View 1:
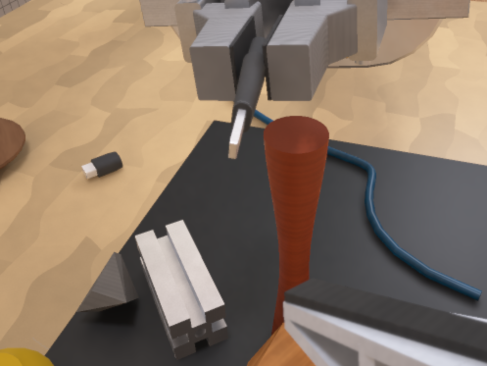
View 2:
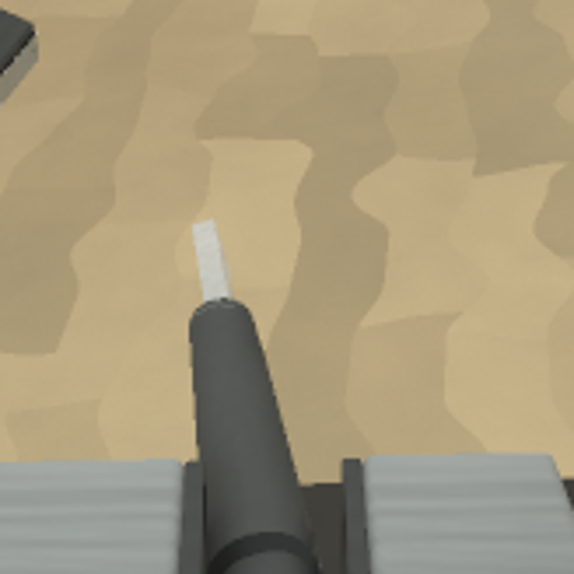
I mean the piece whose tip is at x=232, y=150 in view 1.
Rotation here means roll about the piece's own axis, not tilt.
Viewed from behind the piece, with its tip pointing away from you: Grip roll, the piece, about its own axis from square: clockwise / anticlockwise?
anticlockwise
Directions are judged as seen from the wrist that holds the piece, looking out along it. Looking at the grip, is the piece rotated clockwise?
no
